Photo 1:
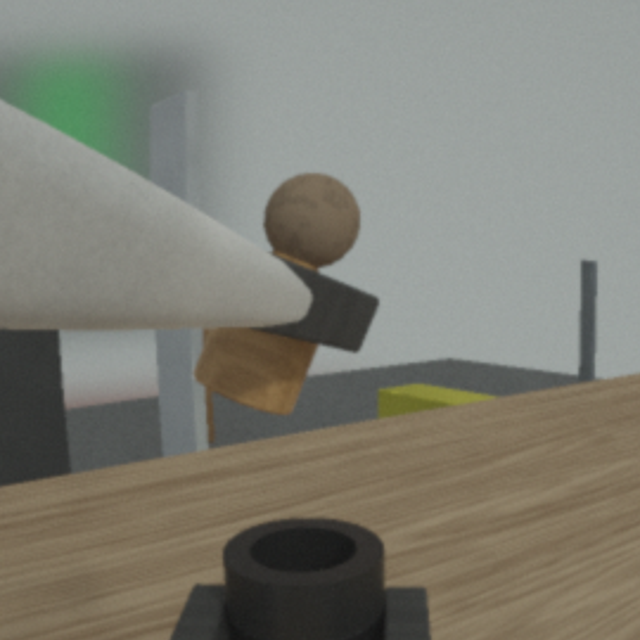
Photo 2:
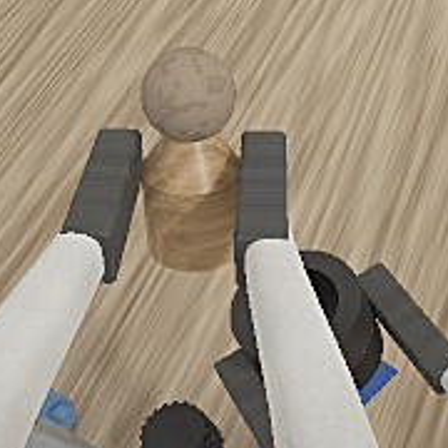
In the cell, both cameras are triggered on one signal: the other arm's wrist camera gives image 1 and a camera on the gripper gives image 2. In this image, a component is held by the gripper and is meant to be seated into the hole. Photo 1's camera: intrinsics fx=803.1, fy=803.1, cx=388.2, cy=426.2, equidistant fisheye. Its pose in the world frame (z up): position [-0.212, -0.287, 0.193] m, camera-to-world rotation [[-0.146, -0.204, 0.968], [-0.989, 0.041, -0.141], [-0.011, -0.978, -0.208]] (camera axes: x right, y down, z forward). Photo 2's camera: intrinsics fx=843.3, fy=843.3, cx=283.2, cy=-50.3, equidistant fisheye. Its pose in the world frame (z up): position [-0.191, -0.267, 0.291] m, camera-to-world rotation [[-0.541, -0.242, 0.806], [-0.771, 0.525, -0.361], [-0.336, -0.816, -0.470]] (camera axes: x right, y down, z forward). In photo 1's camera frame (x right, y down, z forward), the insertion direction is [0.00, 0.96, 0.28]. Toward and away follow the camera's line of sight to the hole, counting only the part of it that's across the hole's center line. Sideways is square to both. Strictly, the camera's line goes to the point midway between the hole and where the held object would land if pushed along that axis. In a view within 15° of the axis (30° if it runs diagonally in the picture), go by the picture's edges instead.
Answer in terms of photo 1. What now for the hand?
Swing the component's tail end 24 deg to the left and 4 deg toward the viewer, pivoting on its leading end. Move the component 10.4 mm to the right and 6.9 mm toward the viewer. Then guide it straight in.
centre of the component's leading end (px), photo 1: [241, 394]
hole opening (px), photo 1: [303, 548]
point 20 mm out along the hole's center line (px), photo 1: [299, 450]
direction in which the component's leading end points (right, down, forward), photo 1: [-0.39, 0.91, 0.14]
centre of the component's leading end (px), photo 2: [196, 244]
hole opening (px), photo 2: [294, 305]
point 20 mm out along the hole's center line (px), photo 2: [267, 257]
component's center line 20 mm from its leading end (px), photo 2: [191, 163]
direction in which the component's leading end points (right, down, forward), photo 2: [0.00, 0.96, 0.29]
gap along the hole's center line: 29.4 mm
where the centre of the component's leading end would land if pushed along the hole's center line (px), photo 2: [242, 315]
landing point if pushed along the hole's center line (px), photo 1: [250, 536]

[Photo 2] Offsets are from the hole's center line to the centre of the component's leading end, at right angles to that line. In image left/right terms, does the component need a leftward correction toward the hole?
No

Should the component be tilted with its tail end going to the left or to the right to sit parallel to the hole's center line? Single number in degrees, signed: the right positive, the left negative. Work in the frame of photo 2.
-23

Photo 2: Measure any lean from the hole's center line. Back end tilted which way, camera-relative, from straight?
Away from the camera.

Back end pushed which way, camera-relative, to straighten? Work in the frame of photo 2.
Toward the camera.
